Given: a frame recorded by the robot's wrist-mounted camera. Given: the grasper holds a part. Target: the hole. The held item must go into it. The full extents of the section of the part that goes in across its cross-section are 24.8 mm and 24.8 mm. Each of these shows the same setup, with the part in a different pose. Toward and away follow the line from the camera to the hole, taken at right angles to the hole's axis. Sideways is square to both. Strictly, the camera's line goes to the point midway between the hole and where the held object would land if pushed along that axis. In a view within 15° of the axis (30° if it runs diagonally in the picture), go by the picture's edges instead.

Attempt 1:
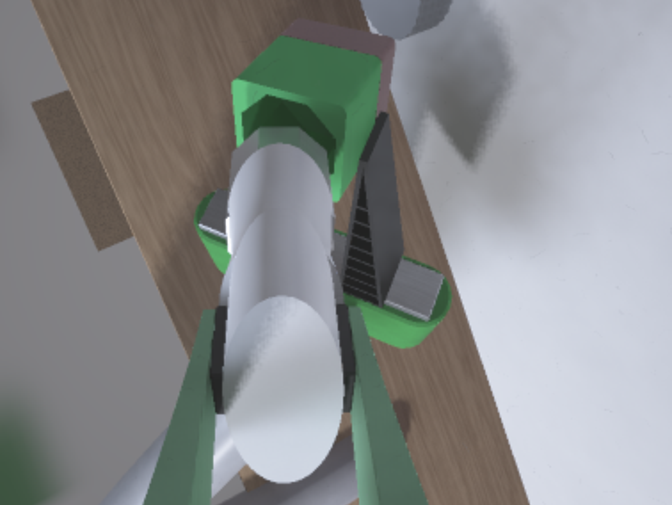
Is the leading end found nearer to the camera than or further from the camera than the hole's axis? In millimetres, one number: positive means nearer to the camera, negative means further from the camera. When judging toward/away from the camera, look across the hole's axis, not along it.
-2
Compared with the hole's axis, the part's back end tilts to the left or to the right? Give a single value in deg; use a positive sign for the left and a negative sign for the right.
-21
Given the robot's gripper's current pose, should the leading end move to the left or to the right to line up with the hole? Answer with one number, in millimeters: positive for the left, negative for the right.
2
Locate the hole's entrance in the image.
(287, 143)
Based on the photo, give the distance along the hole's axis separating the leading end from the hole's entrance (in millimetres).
6 mm

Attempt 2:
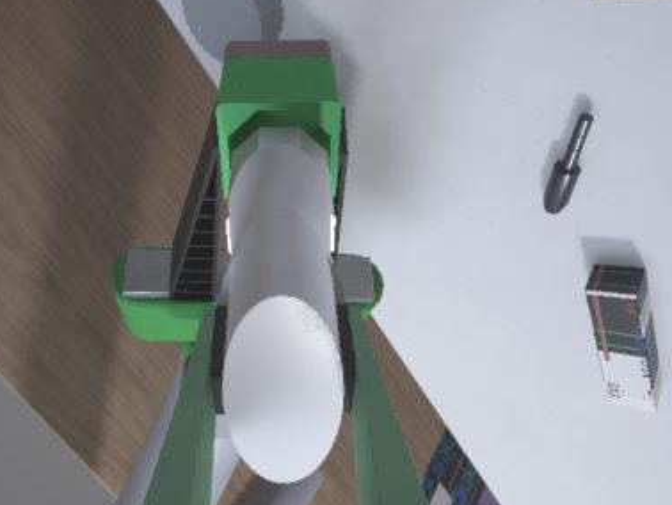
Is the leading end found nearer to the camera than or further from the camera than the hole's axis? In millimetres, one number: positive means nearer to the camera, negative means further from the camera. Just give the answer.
0
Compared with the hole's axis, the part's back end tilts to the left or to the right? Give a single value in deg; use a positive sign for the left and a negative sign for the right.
0
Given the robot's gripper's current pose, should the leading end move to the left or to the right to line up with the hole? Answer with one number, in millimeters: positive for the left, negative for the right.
0
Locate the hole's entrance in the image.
(279, 154)
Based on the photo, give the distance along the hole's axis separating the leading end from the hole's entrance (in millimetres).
5 mm

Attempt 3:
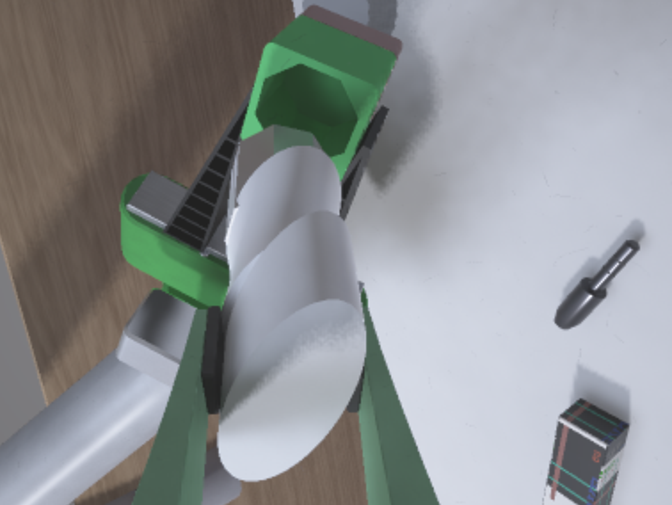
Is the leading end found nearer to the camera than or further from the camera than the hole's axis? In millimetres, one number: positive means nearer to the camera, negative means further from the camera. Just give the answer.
-9
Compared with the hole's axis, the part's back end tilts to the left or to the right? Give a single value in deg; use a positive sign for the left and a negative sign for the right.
-20
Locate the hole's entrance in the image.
(304, 116)
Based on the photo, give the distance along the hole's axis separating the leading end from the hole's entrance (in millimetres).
13 mm

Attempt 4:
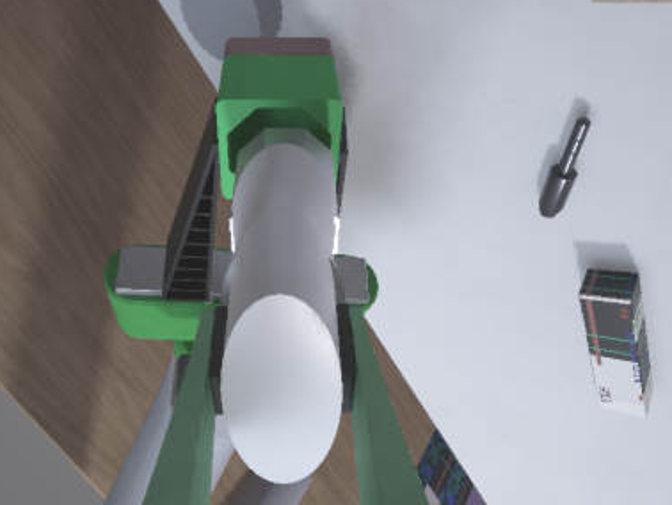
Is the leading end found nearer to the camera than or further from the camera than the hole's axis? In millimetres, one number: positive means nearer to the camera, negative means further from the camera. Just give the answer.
-2
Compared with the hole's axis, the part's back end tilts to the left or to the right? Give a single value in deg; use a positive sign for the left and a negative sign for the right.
1
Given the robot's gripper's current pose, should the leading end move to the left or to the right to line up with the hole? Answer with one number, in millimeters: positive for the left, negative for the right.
2
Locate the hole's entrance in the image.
(279, 152)
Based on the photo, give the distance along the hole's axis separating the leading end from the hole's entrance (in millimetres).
3 mm
